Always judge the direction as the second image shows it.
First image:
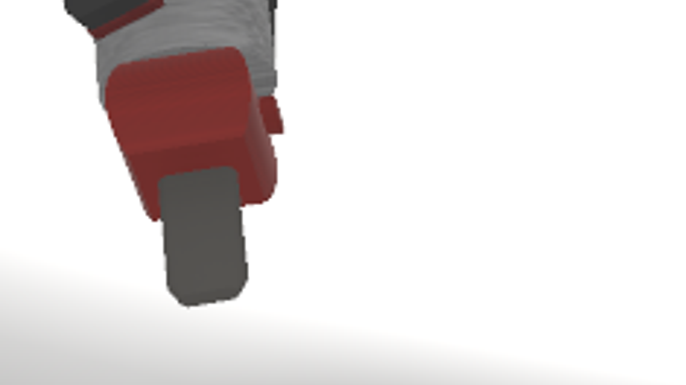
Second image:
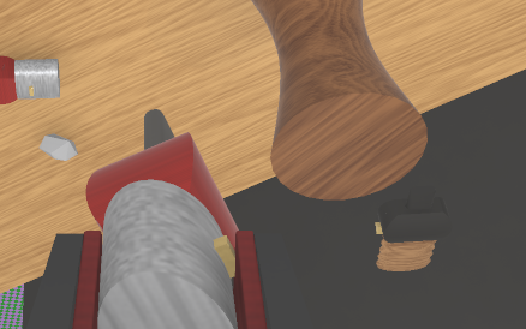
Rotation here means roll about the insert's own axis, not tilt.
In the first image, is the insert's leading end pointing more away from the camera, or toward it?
toward

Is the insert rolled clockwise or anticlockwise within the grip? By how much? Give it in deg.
24.8° anticlockwise

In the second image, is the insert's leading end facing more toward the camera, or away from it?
away
